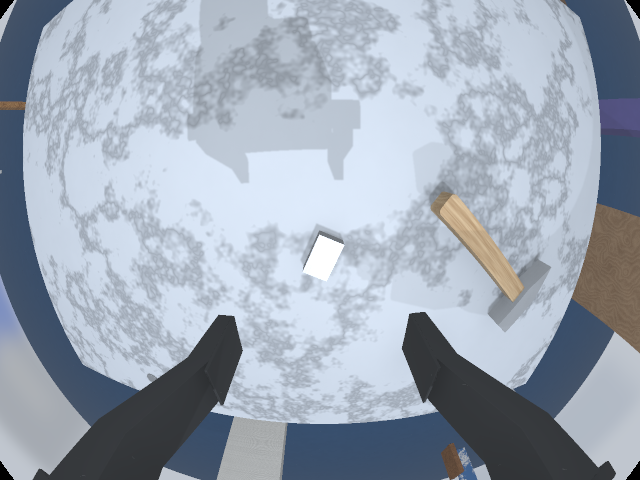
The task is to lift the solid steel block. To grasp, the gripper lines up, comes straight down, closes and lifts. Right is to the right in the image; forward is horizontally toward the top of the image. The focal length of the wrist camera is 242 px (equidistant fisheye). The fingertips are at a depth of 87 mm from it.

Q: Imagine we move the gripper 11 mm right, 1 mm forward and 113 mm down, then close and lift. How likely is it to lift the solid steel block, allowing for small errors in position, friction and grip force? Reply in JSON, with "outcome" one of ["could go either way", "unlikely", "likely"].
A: {"outcome": "could go either way"}
